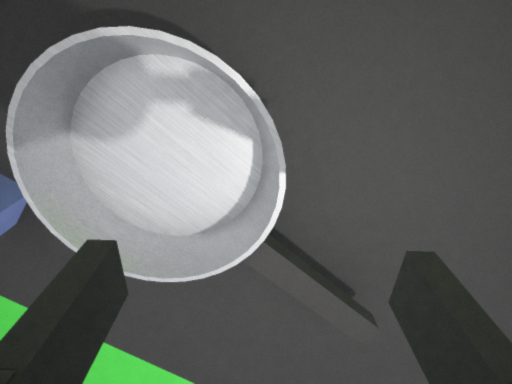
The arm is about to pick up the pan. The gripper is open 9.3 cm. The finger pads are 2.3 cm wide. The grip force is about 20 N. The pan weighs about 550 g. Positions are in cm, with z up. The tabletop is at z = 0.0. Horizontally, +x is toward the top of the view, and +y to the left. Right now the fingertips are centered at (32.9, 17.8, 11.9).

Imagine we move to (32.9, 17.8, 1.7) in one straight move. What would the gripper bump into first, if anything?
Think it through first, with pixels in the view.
Path of the gripper's tip: (260, 269) to (259, 161)
Height above the table: 11.9 cm to 1.7 cm
Nothing is in the way.
Answer: Nothing

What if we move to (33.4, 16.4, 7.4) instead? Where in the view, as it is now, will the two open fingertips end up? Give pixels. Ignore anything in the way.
(191, 191) and (386, 198)
